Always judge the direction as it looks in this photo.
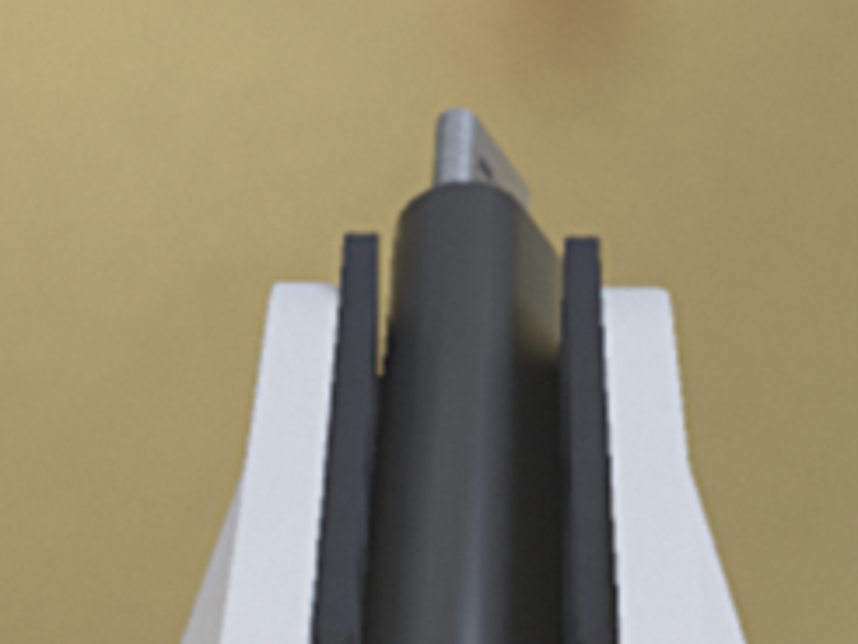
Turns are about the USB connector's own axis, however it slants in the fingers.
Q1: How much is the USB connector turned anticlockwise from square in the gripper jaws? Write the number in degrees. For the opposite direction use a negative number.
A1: 31

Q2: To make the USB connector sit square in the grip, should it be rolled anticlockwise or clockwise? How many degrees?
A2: Clockwise, 31°
